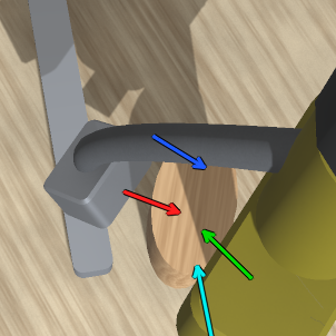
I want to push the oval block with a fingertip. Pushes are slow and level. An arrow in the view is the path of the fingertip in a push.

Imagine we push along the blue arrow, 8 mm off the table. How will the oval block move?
It slides, and turns clockwise by about 20° (seen from above).
